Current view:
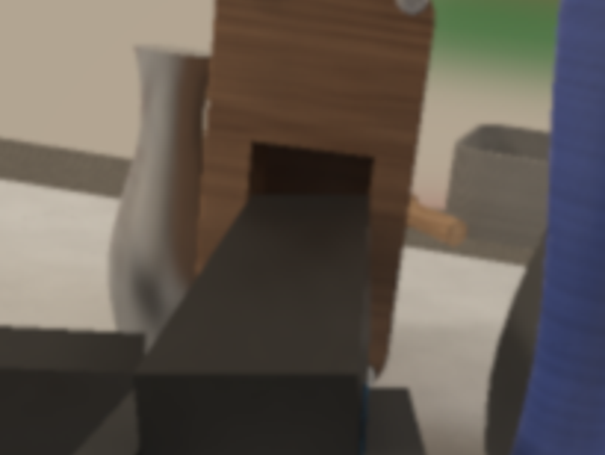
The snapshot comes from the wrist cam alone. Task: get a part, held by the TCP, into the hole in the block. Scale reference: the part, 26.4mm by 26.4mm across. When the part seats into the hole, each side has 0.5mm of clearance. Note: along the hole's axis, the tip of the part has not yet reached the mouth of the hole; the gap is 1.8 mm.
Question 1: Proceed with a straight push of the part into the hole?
No. Twist the part 7 degrees clockwise, as seen from its rear end. Shift the part 1.1 mm to the left and 9.5 mm toward the top of the picture. Then push it straight in.

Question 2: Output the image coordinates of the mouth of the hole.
(306, 209)

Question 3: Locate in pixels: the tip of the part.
(312, 252)

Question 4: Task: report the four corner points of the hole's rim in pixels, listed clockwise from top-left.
(251, 140), (375, 156), (360, 275), (241, 260)

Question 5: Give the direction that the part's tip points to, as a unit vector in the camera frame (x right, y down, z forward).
[0.00, -0.33, 0.94]

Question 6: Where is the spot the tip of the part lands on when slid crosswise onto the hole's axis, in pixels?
(306, 211)

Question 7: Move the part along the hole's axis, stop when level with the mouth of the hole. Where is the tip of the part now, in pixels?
(312, 250)

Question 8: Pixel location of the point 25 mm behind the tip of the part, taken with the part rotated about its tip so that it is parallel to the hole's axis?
(303, 284)

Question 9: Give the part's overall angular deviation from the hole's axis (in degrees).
0
